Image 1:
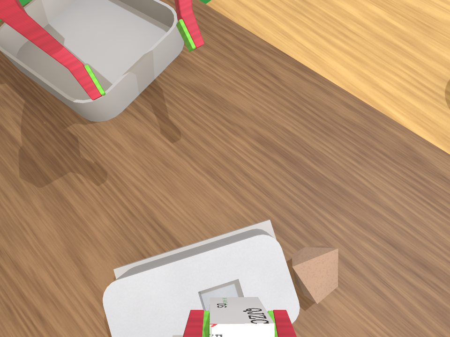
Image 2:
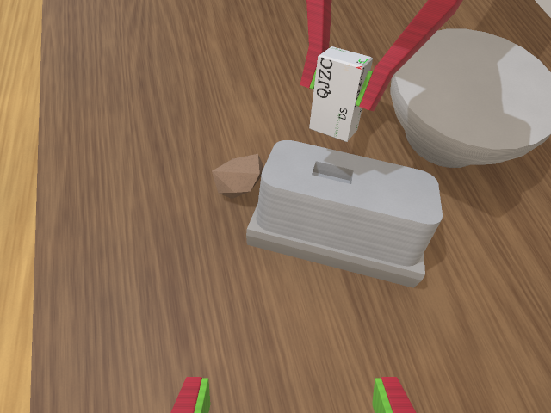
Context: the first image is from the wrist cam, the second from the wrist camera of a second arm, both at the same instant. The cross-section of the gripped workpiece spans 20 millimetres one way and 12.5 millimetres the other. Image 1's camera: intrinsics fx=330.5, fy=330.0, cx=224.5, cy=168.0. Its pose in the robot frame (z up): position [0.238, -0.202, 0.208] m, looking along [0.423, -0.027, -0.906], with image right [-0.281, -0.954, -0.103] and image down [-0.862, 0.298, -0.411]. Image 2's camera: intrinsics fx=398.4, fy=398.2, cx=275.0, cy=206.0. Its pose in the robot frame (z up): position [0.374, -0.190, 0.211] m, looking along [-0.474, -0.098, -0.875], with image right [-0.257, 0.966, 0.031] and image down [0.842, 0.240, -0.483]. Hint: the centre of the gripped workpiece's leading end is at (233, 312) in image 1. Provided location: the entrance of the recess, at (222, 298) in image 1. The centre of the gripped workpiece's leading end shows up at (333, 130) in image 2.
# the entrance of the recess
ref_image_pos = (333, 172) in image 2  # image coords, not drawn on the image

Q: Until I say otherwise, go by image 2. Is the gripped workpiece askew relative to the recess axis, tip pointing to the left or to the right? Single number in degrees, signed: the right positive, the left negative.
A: 4

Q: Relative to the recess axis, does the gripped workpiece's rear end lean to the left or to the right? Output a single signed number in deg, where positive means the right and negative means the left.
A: -4

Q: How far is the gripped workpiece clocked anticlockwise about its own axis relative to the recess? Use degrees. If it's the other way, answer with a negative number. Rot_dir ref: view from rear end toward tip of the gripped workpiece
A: -17

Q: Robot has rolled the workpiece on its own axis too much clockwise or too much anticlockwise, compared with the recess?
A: clockwise

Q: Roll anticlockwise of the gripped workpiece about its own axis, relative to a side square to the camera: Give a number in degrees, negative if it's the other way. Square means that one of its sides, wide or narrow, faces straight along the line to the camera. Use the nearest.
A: -20

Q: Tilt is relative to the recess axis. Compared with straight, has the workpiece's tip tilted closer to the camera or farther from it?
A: Farther from the camera.

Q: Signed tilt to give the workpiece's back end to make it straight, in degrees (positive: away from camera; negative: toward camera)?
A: +3°

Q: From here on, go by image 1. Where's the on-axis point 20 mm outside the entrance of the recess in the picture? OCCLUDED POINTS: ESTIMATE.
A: (221, 313)

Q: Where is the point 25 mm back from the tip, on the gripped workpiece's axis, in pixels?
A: (239, 333)

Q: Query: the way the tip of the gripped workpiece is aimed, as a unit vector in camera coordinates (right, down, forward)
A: [-0.05, 0.15, 0.99]

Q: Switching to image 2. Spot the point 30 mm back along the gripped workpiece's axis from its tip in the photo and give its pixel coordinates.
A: (343, 71)

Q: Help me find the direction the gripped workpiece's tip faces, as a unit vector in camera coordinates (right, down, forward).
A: [-0.05, 0.73, 0.69]

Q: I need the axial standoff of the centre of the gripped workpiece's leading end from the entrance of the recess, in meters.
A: 0.024 m

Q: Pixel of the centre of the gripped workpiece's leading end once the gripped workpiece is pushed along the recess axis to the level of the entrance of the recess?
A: (323, 170)

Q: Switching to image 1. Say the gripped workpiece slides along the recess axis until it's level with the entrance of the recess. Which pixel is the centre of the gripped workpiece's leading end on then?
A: (232, 295)

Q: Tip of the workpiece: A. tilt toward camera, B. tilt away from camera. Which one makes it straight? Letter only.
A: A

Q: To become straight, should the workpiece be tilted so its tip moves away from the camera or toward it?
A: It should be tilted so its tip moves toward the camera.

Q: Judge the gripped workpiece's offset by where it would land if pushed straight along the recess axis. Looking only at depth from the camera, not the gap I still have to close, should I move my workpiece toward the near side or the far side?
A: Toward the far side.

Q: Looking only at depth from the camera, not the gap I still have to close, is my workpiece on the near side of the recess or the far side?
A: It's on the near side.
